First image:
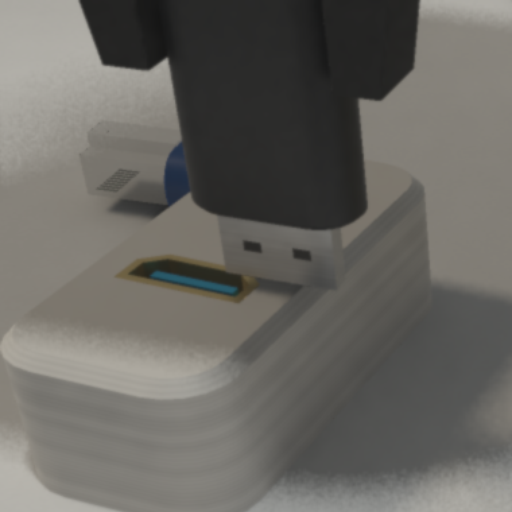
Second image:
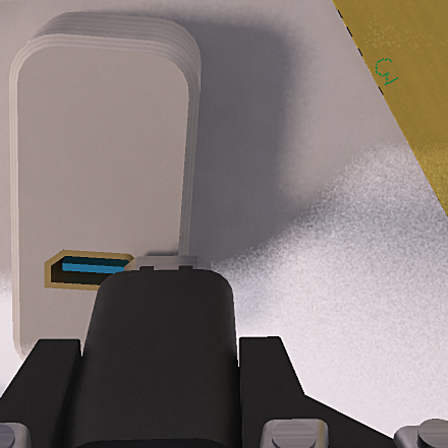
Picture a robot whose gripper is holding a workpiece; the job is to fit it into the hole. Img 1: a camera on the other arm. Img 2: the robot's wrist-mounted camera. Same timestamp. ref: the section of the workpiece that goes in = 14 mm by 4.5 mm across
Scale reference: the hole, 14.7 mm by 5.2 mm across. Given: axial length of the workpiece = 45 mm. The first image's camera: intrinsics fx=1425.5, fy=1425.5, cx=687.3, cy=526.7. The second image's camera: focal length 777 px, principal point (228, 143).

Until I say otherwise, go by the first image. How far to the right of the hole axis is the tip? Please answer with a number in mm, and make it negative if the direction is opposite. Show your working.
Tip at (289, 274), hole at (192, 276)
Gap along the axis ≈ 1.5 mm
Pushed straight in, it lands at (291, 285)
Its miss has a component of 95.7 px right
Scale that way ≈ 8.6 px/mm
Offset = 95.7 / 8.6 = 11.1 mm
Answer: 11.1
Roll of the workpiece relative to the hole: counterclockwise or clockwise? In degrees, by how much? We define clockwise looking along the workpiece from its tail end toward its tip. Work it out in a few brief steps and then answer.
Across its tip, its midline runs from (234, 265) to (344, 283)
Matched to the hole, that would run from (237, 262) to (342, 285)
So it's rolled about 5° counterclockwise
Answer: counterclockwise, 5 degrees
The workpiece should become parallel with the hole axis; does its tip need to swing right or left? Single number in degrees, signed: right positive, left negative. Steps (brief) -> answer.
Tip at (289, 274)
30 mm back along its center line: (257, 24)
If it were straight, that would be at (254, 24)
The difference has a component of 2.6 px right
At about 9.67 px/mm, that's 2.6 / 9.67 = 0.3 mm
Its tail end leans asin(0.3 / 30) = 1° that way, so its tip points left
Answer: 1
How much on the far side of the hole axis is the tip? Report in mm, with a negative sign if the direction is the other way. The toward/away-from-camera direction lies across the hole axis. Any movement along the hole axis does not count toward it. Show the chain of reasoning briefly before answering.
The first image: tip at (289, 274), hole at (192, 276)
The second image: tip at (167, 267), hole at (95, 271)
Let g be the gap along the axis, d the offset away from the first image's camera, and s the offset to the right in the first image
s ≈ 11.1 mm
In the first image it looks -1.1 mm out along the axis: 0.88 g + 0.47 d - 0.02 s = -1.1
In the second image it looks -3.4 mm out along the axis: 0.51 g - 0.59 d - 0.63 s = -3.4
Solving: g = 1.5 mm, d = -4.8 mm
Answer: -4.8
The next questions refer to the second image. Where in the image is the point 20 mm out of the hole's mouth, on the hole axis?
(76, 342)
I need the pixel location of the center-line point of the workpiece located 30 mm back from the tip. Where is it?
(158, 384)
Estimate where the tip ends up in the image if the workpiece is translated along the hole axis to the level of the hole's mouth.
(168, 262)
